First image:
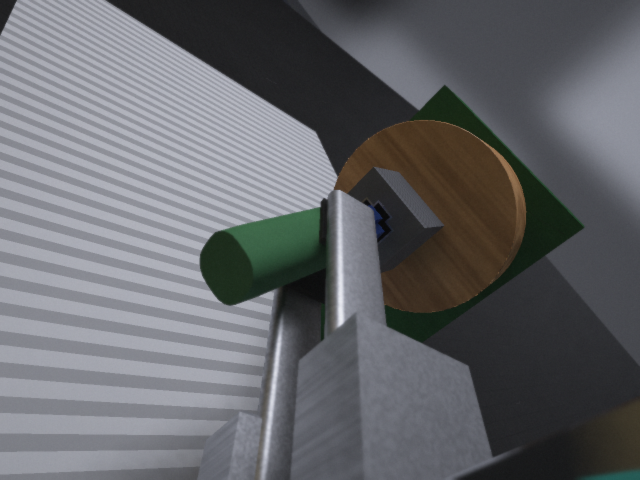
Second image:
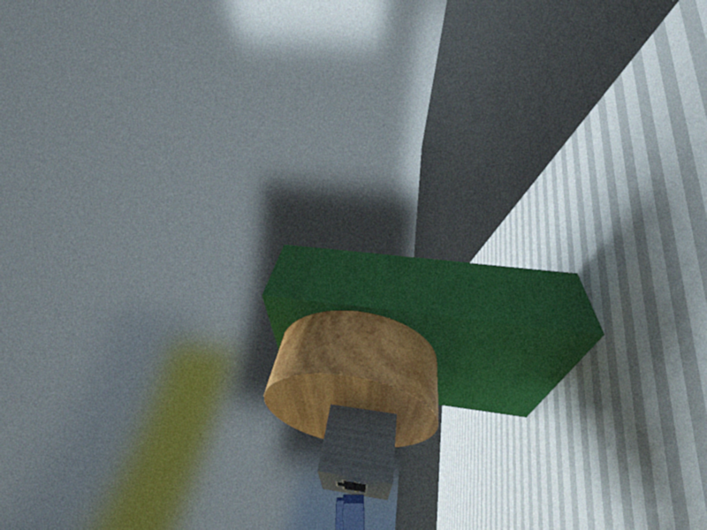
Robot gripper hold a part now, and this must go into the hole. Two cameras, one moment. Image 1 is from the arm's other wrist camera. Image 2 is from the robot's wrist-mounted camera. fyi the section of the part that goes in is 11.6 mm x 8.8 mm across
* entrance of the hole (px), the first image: [370, 222]
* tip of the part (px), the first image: [365, 223]
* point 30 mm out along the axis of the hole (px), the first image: [319, 225]
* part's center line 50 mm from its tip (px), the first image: [245, 262]
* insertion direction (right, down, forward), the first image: [0.52, -0.06, 0.85]
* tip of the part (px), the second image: [353, 499]
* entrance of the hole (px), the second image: [354, 486]
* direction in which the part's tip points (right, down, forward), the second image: [0.00, -0.67, 0.74]
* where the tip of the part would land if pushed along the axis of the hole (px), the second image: [355, 486]
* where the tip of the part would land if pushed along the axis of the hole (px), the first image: [370, 223]
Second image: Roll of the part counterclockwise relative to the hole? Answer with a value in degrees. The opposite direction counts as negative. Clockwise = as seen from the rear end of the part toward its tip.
0
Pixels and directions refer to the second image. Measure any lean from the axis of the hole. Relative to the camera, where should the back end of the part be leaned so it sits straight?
Away from the camera
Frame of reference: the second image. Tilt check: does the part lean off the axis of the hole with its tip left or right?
left
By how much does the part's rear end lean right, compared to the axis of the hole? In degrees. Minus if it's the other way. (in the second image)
8
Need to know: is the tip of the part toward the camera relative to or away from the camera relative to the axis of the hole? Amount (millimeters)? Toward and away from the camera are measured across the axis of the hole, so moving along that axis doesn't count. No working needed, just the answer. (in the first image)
0.0 mm
